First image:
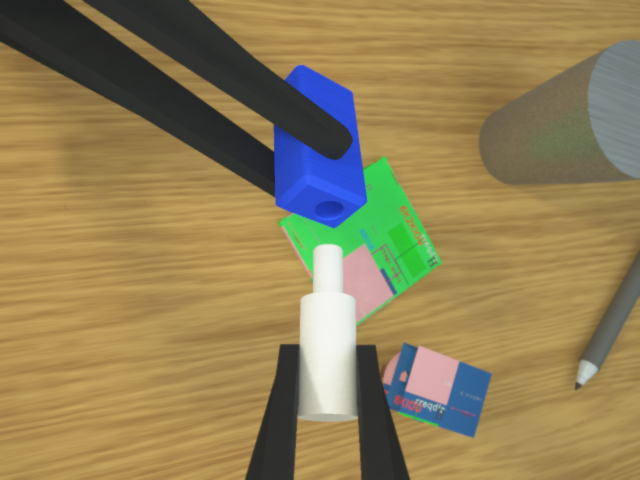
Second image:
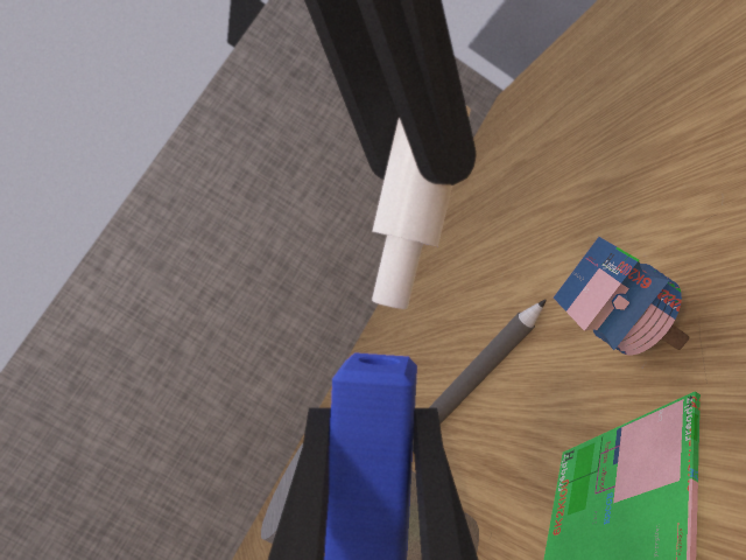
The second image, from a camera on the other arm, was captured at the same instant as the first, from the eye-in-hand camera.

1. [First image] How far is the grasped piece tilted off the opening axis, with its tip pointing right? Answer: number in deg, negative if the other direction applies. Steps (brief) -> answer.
Tip at (328, 249)
30 mm back along its center line: (327, 357)
If it were straight, that would be at (336, 350)
The difference has a component of 9.3 px left
At about 3.97 px/mm, that's 9.3 / 3.97 = 2.3 mm
Its rear end leans asin(2.3 / 30) = 4° that way, so its tip points right
=> 4
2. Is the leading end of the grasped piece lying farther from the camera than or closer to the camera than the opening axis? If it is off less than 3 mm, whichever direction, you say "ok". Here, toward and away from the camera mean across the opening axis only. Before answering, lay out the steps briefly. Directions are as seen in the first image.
The first image: tip at (328, 249), opening at (329, 210)
The second image: tip at (389, 304), opening at (379, 360)
Let g be the gap along the axis, d the offset away from the first image's camera, and s the offset to the right in the first image
s ≈ -1.2 mm
In the first image it looks 10.7 mm out along the axis: 0.8 g + 0.6 d = 10.7
In the second image it looks 1.7 mm across the axis (right is positive): 0.82 d - 0.57 s = 1.7
Solving: g = 12.4 mm, d = 1.2 mm
=> ok
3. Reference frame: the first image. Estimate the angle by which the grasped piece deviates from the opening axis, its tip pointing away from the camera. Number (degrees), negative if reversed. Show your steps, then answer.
If it were straight, the grasped piece would be seen about 57° from end-on
It's seen about 67° from end-on
Its rear end leans 67 - 57 = 10° farther from the camera, so its tip points closer to the camera
=> -10
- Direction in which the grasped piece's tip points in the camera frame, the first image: [0.01, -0.91, 0.41]
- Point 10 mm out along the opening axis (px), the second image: (381, 315)
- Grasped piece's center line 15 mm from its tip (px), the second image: (405, 238)
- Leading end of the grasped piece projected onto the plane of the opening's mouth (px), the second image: (386, 361)
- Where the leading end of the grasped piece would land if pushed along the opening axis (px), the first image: (325, 213)
